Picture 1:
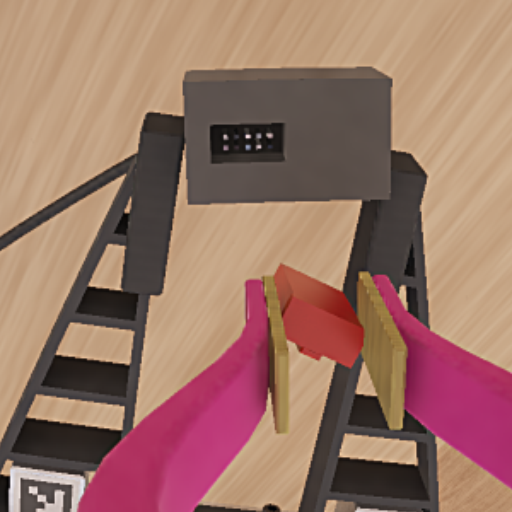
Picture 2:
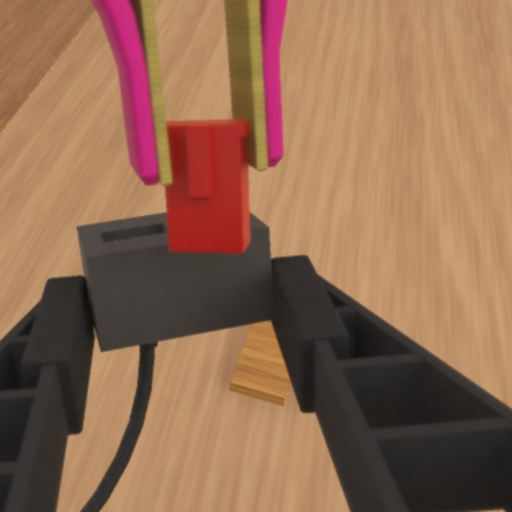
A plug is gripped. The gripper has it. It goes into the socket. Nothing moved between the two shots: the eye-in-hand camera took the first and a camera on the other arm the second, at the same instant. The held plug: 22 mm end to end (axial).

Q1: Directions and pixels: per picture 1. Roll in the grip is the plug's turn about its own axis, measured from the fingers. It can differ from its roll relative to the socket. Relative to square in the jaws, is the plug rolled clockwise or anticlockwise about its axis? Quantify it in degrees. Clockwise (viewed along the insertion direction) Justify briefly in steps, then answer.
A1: Across its leading end, its midline runs from x=295, y=307 to x=311, y=276
Square in the fingers, that would run from x=303, y=308 to x=303, y=275
So it's rolled about 28° clockwise
=> Clockwise, 28 degrees
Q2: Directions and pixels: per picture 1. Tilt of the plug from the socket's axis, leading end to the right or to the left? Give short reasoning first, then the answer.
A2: Leading end at x=303, y=292
20 mm back along its center line: x=321, y=329
If it were straight, that would be at x=315, y=333
The difference has a component of 6.8 px to the right
At about 6.1 px/mm, that's 6.8 / 6.1 = 1.1 mm
Its rear end leans asin(1.1 / 20) = 3° that way, so its leading end points to the left
=> Left
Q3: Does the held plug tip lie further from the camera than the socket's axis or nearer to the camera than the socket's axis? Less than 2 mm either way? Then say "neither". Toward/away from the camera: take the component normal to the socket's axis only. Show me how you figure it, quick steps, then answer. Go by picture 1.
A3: Picture 1: leading end at x=303, y=292, socket at x=248, y=143
Picture 2: leading end at x=210, y=247, socket at x=134, y=232
Let g be the gap along the axis, d the offset away from picture 1's camera, and s the offset to the right in picture 1
s ≈ 2.8 mm
In picture 1 it looks 28.8 mm out along the axis: 0.18 g + 0.98 d - 0.05 s = 28.8
In picture 2 it looks -4.3 mm out along the axis: 0.96 g - 0.28 d + 0.1 s = -4.3
Solving: g = 3.6 mm, d = 28.9 mm
=> Further
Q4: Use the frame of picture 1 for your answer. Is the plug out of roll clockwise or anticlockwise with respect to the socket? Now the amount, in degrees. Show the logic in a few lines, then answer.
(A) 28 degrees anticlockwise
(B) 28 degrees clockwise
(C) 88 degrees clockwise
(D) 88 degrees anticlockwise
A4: Across its leading end, its midline runs from x=295, y=307 to x=311, y=276
Matched to the socket, that would run from x=303, y=308 to x=303, y=275
So it's rolled about 28° clockwise
=> B
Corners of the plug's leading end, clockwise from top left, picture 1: x=280, y=262, x=342, y=291, x=325, y=321, x=264, y=293
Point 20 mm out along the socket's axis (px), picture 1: x=253, y=166
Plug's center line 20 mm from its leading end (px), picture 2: x=205, y=131
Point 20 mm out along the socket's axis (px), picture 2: x=122, y=137
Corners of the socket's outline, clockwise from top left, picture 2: x=100, y=232, x=162, y=223, x=169, y=232, x=104, y=242
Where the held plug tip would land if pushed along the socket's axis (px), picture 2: x=211, y=266
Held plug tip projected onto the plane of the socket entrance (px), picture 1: x=301, y=285
